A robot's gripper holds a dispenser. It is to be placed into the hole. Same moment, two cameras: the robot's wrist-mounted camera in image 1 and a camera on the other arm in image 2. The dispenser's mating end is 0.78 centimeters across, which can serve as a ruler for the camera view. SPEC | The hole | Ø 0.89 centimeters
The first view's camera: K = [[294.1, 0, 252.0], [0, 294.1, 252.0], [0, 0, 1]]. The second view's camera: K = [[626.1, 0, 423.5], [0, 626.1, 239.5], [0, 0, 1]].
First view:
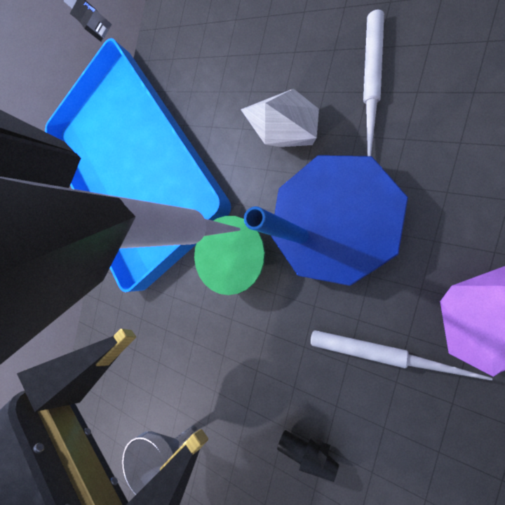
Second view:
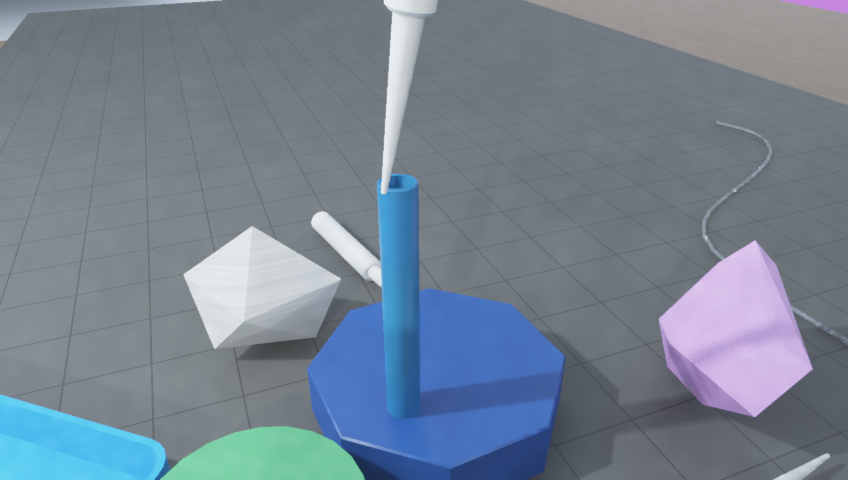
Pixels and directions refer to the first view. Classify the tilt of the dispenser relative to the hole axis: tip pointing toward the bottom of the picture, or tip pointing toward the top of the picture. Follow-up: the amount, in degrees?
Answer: 4° up

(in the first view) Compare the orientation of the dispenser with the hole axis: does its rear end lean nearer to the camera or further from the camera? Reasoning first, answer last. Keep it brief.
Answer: Tip at (239, 229)
50 mm back along its center line: (188, 226)
If it were straight, that would be at (173, 211)
The difference has a component of 17.5 px nearer to the camera
At about 2.34 px/mm, that's 17.5 / 2.34 = 7.5 mm
Its rear end leans asin(7.5 / 50) = 9° that way, so its tip points further from the camera
Answer: Nearer

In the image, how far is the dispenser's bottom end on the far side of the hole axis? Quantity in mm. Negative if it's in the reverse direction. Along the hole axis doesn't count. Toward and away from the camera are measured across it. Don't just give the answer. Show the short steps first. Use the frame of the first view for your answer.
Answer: The first view: tip at (239, 229), hole at (254, 218)
The second view: tip at (383, 192), hole at (397, 181)
Let g be the gap along the axis, d the offset away from the first view's camera, and s the offset downward in the first view
s ≈ 7.6 mm
In the first view it looks 5.2 mm out along the axis: 0.44 g + 0.9 d - 0.05 s = 5.2
In the second view it looks -2.8 mm out along the axis: 0.91 g - 0.1 d - 0.41 s = -2.8
Solving: g = 1.0 mm, d = 5.7 mm
Answer: 5.7
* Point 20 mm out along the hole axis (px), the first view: (235, 210)
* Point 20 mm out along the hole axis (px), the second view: (395, 113)
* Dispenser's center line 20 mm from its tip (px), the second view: (393, 123)
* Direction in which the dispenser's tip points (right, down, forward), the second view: [-0.16, 0.84, 0.51]
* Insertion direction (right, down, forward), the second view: [0.00, 0.86, 0.50]
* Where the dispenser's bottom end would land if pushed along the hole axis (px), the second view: (384, 195)
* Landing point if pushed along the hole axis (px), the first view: (239, 229)

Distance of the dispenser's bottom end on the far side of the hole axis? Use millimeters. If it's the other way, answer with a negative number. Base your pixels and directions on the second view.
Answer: -8.7

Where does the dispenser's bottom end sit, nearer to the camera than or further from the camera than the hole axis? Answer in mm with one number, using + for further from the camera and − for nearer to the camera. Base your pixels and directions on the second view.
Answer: -8.7
